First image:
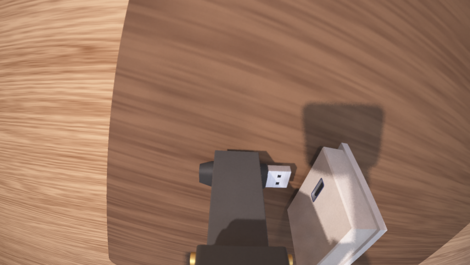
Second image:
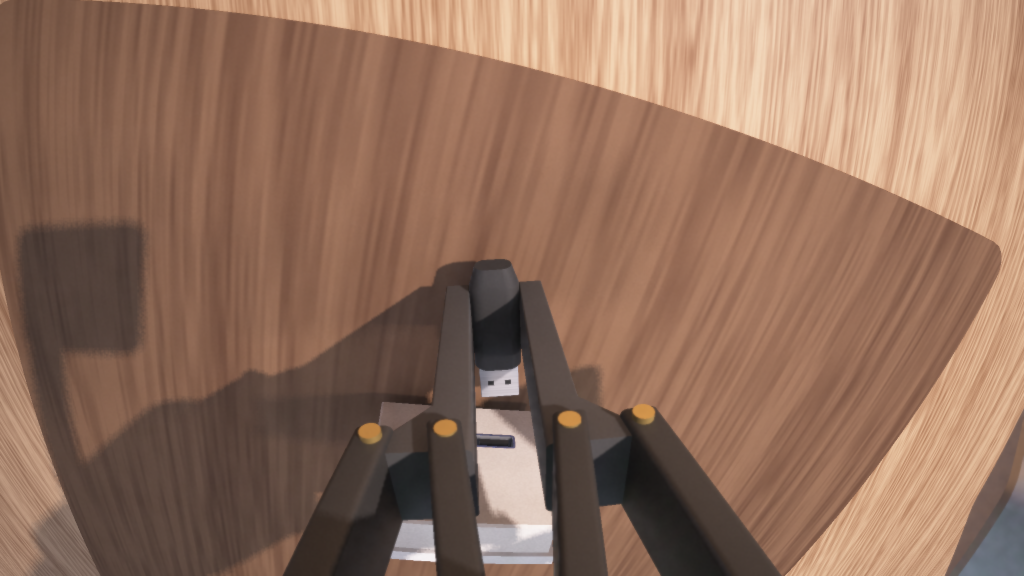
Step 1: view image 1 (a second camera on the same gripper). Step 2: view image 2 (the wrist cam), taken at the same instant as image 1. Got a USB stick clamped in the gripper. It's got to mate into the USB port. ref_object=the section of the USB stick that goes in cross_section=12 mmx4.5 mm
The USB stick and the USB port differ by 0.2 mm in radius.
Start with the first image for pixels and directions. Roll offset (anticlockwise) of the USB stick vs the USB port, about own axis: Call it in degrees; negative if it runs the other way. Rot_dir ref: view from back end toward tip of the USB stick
0
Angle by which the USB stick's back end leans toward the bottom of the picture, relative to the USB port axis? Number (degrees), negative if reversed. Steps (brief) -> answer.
Tip at [288, 177]
30 mm back along its center line: [230, 174]
If it were straight, that would be at [232, 168]
The difference has a component of 6.5 px toward the bottom of the picture
At about 1.99 px/mm, that's 6.5 / 1.99 = 3.3 mm
Its back end leans asin(3.3 / 30) = 6° that way, so its tip points toward the top of the picture
So: 6
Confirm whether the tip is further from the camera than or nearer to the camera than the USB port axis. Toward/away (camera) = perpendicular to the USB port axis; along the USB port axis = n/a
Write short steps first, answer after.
The first image: tip at [288, 177], USB port at [317, 190]
The second image: tip at [499, 392], USB port at [494, 441]
Let g be the gap along the axis, d the offset away from the first image's camera, and s the offset downward in the first image
s ≈ -4.9 mm
In the first image it looks 15.9 mm out along the axis: 0.88 g + 0.47 d + 0.01 s = 15.9
In the second image it looks -0.7 mm across the axis (right is positive): -0.8 d - 0.6 s = -0.7
Solving: g = 15.7 mm, d = 4.5 mm
So: Further
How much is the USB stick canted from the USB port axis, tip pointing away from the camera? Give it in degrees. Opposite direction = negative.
-7
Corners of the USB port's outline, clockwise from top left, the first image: [321, 178], [323, 185], [313, 201], [311, 194]
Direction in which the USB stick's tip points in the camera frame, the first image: [1.00, 0.05, 0.04]
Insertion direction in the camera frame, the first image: [0.97, 0.18, 0.14]
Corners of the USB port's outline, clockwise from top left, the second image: [475, 435], [512, 436], [513, 447], [475, 445]
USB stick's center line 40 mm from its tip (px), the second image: [493, 282]
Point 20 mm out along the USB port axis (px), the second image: [501, 395]
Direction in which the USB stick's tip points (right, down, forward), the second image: [0.03, 0.87, 0.48]
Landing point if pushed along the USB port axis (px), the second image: [494, 427]
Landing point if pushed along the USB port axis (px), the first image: [314, 180]
